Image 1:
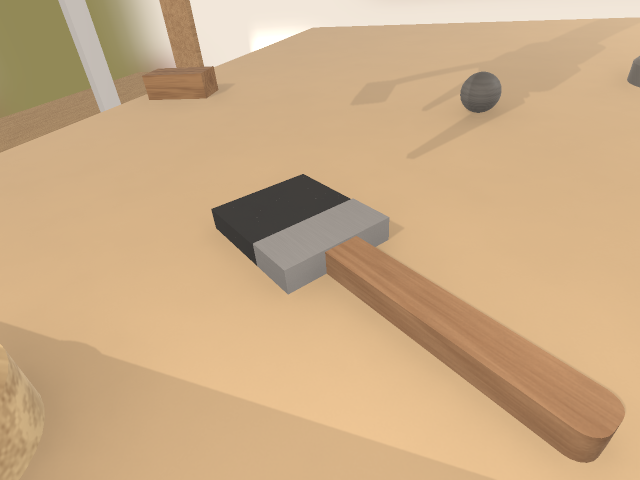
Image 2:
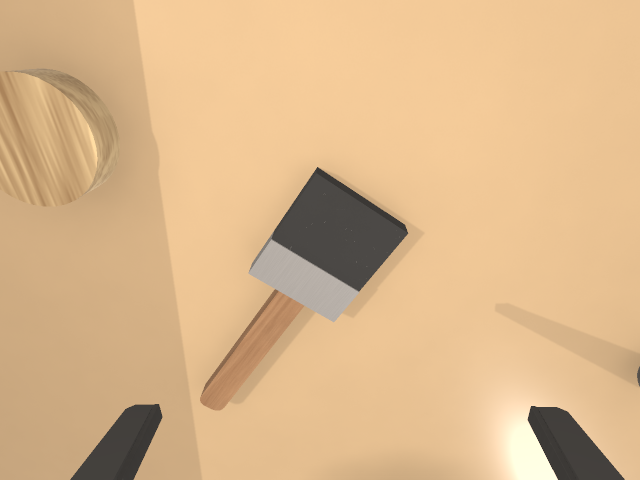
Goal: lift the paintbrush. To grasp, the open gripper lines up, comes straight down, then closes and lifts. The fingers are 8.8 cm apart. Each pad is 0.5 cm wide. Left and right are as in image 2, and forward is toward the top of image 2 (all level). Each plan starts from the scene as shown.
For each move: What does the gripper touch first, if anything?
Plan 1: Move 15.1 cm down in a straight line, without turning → The table
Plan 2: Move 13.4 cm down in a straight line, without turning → Nothing
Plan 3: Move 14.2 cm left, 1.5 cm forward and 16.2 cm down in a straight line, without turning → The wooden cylinder
